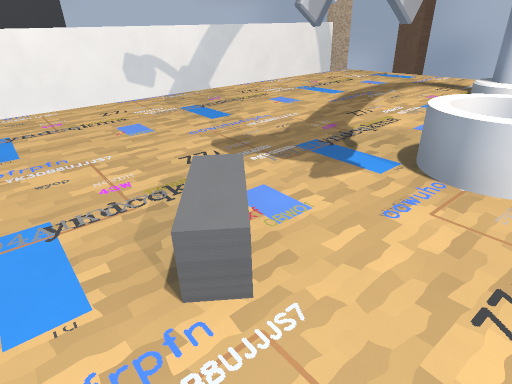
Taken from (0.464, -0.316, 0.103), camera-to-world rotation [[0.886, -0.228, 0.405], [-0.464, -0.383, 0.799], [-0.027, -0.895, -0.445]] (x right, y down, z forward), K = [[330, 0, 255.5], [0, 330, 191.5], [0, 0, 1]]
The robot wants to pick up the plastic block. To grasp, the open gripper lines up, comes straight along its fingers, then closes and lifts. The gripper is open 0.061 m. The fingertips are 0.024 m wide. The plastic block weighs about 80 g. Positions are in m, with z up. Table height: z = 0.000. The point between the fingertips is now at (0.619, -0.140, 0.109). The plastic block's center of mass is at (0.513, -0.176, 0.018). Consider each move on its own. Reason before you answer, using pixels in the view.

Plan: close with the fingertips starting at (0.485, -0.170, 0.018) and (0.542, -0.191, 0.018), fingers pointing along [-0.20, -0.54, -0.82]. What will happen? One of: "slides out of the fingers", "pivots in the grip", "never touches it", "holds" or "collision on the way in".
Open fingertips: (161, 223) and (282, 213)
Their height above the table: 0.018 m
Way in: clear.
The fingers overlap it by 0.030 m from their tips.
Width at the pads: 0.030 m
Once gripped, the pads press on it head-on.
Weight: about 80 g
Center of mass: (218, 214)
The pads can hold that.
Answer: holds

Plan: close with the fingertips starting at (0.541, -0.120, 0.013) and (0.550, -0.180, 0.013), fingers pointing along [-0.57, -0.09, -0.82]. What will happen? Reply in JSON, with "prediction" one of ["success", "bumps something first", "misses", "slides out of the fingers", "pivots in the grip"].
Open fingertips: (225, 174) and (284, 208)
Their height above the table: 0.013 m
Way in: clear.
The fingers overlap it by 0.015 m from their tips.
They meet a corner or a slope.
That's too steep for friction to hold.
Answer: {"prediction": "slides out of the fingers"}

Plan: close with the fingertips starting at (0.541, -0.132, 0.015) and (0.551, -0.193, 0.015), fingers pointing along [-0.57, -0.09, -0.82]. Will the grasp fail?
Open fingertips: (233, 178) and (297, 215)
Their height above the table: 0.015 m
Way in: clear.
The fingers overlap it by 0.016 m from their tips.
They meet a corner or a slope.
That's too steep for friction to hold.
Answer: Yes.

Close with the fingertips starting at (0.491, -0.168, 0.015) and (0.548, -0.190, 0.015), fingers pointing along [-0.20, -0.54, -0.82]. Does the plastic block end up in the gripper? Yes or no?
Open fingertips: (173, 224) and (290, 214)
Their height above the table: 0.015 m
Way in: clear.
The fingers overlap it by 0.034 m from their tips.
Width at the pads: 0.029 m
Once gripped, the pads press on it head-on.
Weight: about 80 g
Center of mass: (218, 214)
The pads can hold that.
Answer: Yes
